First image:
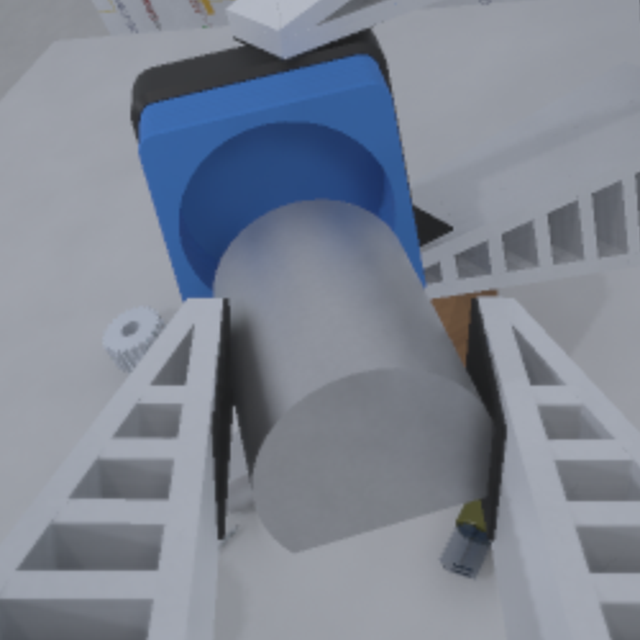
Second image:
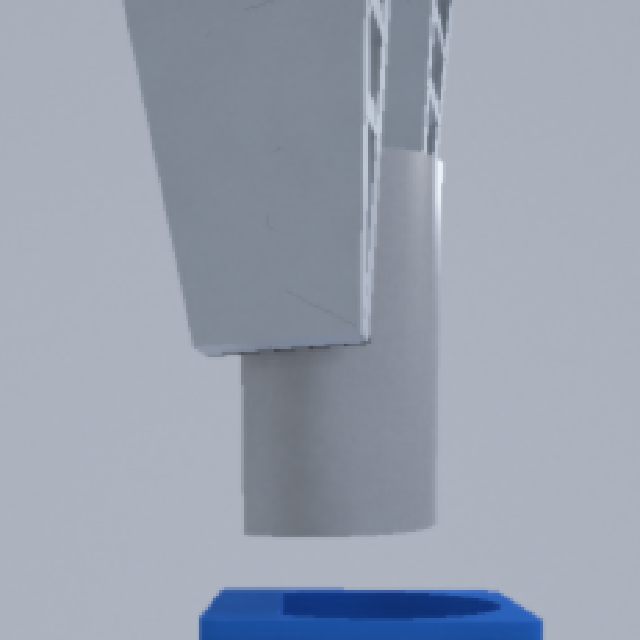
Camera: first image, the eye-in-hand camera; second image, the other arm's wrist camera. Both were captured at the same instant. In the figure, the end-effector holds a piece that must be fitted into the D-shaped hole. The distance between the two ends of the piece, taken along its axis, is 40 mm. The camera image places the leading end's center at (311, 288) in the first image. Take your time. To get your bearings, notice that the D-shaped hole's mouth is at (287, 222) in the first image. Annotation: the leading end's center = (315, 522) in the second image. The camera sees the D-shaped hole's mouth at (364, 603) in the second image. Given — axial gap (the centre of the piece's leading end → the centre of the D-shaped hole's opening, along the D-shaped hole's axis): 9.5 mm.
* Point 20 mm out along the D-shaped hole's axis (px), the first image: (301, 295)
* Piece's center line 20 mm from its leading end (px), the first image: (340, 370)
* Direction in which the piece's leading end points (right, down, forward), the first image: [-0.14, -0.45, 0.88]
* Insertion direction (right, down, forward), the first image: [-0.07, -0.45, 0.89]
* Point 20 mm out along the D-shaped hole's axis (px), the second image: (367, 432)
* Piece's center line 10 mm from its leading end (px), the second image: (315, 435)
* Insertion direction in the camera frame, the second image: [-0.01, 0.99, 0.11]
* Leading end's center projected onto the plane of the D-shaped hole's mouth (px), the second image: (314, 604)
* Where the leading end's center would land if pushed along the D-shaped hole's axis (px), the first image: (304, 254)
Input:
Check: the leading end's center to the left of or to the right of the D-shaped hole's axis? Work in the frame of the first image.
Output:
Right
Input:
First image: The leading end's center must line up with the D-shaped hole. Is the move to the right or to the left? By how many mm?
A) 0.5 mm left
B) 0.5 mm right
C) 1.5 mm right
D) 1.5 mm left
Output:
D
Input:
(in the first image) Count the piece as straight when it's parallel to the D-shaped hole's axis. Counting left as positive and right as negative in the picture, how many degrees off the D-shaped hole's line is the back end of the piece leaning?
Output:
-4°
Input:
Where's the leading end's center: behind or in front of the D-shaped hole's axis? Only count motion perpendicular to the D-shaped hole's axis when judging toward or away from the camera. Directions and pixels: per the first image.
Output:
Behind
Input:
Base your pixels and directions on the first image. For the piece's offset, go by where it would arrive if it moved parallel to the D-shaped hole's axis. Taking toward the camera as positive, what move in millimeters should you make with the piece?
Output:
5.9 mm
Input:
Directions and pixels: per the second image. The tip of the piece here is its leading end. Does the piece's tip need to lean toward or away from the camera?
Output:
It needs to lean toward the camera.
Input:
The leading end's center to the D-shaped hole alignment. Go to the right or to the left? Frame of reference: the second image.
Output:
Right
